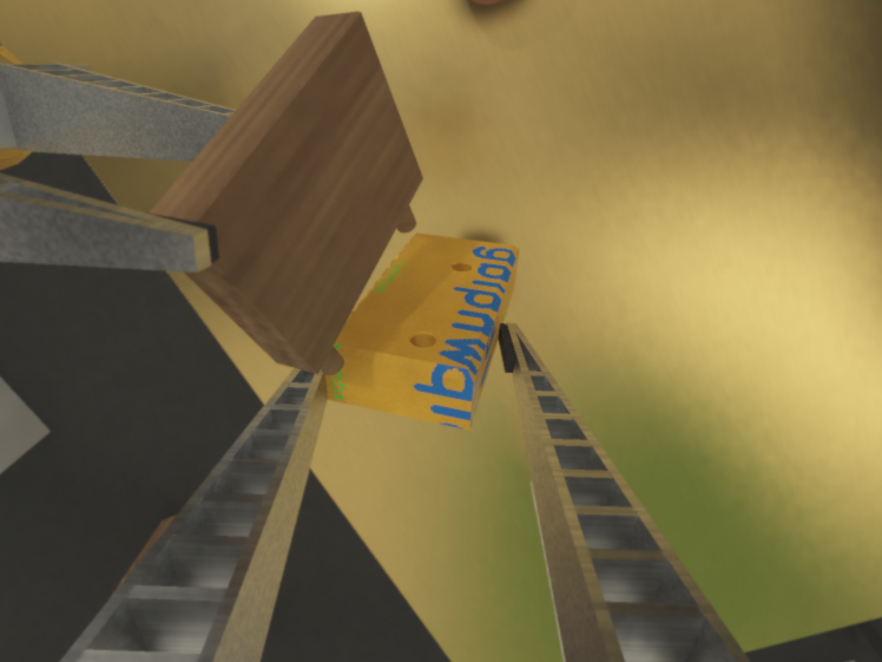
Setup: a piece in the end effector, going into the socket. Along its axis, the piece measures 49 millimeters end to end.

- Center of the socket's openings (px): (445, 298)
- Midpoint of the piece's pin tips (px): (373, 291)
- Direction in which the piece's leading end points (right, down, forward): [0.29, 0.56, 0.78]
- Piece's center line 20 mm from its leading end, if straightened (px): (369, 208)
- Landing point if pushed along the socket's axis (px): (375, 330)

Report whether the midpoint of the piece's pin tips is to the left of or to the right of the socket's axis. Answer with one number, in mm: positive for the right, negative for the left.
-17.7

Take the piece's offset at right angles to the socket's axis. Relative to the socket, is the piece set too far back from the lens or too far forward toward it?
Too far forward toward the lens, 15.5 mm.

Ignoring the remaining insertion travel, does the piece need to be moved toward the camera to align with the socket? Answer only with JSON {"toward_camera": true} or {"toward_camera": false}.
{"toward_camera": false}

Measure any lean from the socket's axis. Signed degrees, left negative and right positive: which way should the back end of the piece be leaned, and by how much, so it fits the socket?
+18°

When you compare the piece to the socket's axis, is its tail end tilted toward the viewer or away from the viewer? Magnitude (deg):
Toward, 22°

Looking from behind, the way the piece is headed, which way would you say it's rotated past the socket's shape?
Clockwise.

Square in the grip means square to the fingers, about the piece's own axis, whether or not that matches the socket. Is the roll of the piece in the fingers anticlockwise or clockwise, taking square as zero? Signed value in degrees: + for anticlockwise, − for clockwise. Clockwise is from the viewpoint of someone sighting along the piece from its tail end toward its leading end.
-14
